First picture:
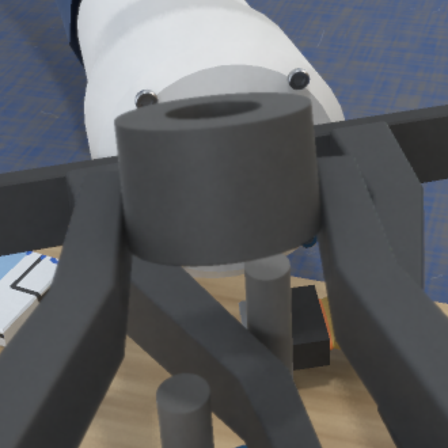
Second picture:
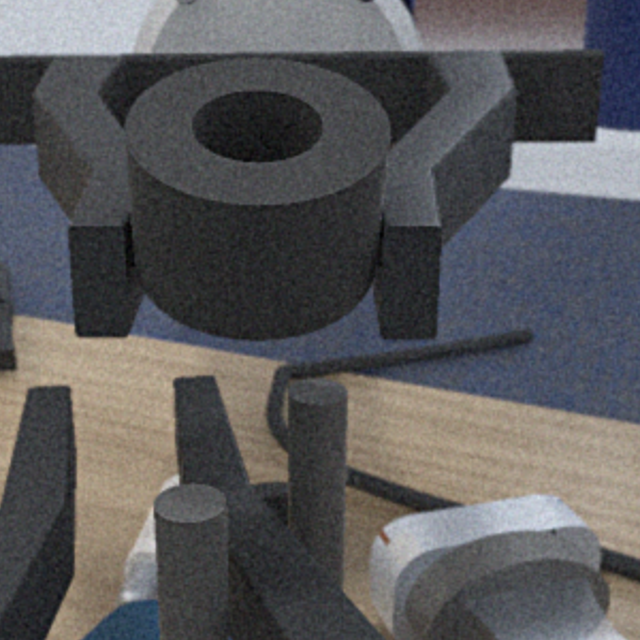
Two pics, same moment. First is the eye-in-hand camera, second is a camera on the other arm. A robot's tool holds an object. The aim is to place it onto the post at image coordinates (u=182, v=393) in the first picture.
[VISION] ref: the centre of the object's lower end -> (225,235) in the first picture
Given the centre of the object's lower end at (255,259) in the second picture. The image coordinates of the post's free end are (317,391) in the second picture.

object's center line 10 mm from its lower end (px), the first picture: (218,163)
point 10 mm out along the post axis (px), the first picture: (177,338)
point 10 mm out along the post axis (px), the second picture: (318,315)
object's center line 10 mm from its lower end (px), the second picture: (256,185)
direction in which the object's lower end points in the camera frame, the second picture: [0.00, 0.75, 0.66]
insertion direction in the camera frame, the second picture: [0.02, 0.94, 0.34]
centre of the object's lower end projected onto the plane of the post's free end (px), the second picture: (256,422)
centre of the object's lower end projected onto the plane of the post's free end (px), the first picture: (233,345)
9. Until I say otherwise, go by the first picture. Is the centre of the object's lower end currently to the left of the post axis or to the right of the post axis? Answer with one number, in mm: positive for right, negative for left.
7.5
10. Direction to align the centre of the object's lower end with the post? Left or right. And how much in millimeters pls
7.5 mm left
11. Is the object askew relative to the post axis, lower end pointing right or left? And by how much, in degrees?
1 degree right
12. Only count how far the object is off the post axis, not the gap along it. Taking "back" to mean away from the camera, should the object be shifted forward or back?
forward
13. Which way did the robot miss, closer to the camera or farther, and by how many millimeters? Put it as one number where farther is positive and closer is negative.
+8.0 mm
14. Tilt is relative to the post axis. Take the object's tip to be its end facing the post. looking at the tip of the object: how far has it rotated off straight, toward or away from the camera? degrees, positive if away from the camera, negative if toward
-21°
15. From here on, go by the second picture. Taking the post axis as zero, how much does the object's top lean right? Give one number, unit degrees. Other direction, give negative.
2
